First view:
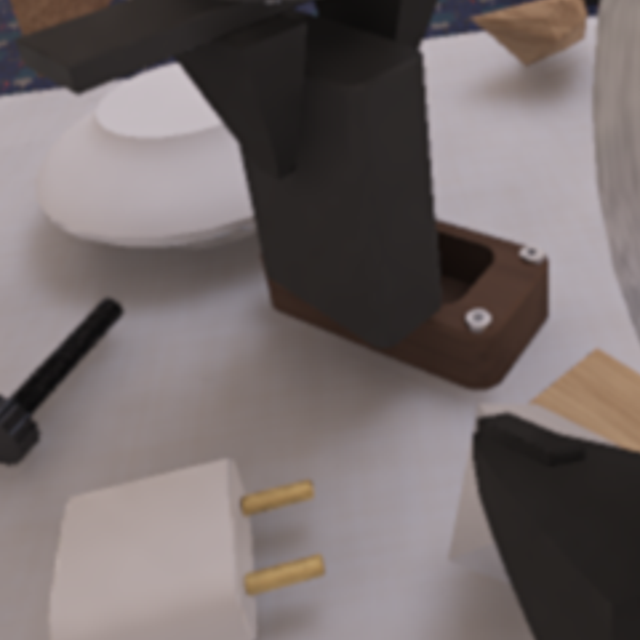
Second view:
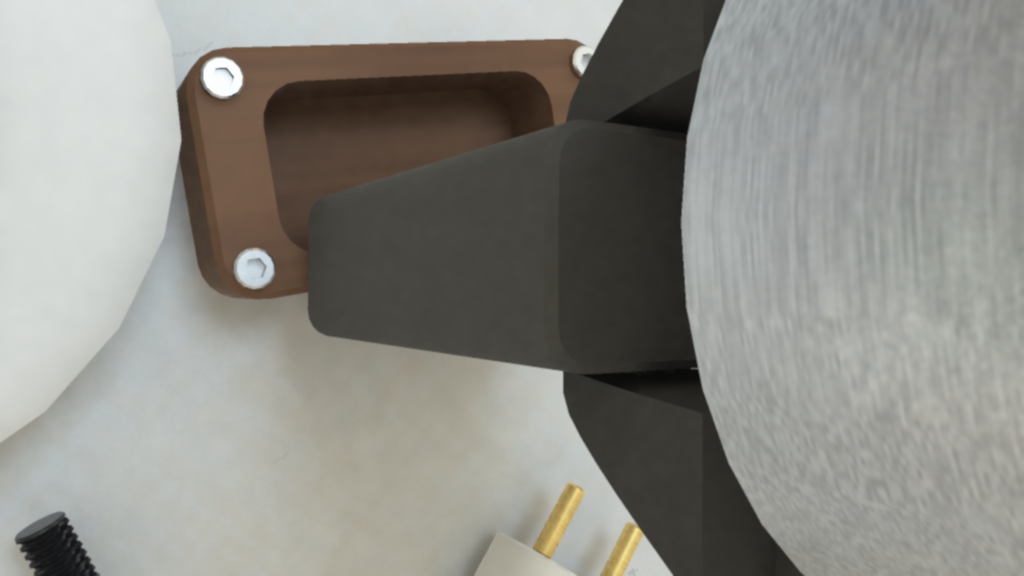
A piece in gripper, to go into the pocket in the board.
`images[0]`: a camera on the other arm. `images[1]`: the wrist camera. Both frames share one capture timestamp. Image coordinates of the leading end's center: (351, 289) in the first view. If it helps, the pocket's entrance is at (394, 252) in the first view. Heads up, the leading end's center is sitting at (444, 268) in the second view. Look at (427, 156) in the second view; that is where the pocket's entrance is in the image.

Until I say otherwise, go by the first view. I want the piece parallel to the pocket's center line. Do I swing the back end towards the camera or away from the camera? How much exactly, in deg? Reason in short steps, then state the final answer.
Leading end at (351, 289)
50 mm back along its center line: (328, 133)
If it were straight, that would be at (323, 132)
The difference has a component of 2.1 px towards the camera
At about 1.89 px/mm, that's 2.1 / 1.89 = 1.1 mm
Its back end leans asin(1.1 / 50) = 1° that way, so its leading end points away from the camera
Answer: 1 deg away
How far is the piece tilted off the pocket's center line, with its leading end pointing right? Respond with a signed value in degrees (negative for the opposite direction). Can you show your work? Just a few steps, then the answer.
Leading end at (351, 289)
50 mm back along its center line: (328, 133)
If it were straight, that would be at (323, 132)
The difference has a component of 4.4 px right
At about 4.07 px/mm, that's 4.4 / 4.07 = 1.1 mm
Its back end leans asin(1.1 / 50) = 1° that way, so its leading end points left
Answer: -1
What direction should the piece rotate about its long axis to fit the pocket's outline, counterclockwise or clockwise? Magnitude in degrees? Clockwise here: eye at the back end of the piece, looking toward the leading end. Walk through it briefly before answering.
Across its leading end, its midline runs from (320, 310) to (379, 269)
Matched to the pocket, that would run from (326, 313) to (374, 266)
So it's rolled about 10° clockwise
Answer: 10 deg counterclockwise
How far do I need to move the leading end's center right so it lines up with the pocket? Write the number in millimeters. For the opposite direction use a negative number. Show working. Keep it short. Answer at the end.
Leading end at (351, 289), pocket at (394, 252)
Gap along the axis ≈ 1.2 mm
Pushed straight in, it lands at (351, 292)
Its miss has a component of 48.9 px left
Scale that way ≈ 3.49 px/mm
Offset = 48.9 / 3.49 = 14.0 mm
Answer: 14.0
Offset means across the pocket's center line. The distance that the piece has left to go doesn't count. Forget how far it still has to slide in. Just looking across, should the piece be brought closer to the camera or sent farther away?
farther away
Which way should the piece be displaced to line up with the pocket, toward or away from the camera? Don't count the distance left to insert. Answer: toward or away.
away
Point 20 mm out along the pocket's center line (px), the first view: (387, 195)
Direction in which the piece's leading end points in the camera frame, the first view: [0.06, 0.85, 0.53]
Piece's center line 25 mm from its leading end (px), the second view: (514, 264)
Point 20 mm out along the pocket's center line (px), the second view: (475, 140)
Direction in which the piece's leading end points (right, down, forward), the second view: [-0.51, 0.01, 0.86]
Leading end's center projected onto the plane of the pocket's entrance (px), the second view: (442, 268)
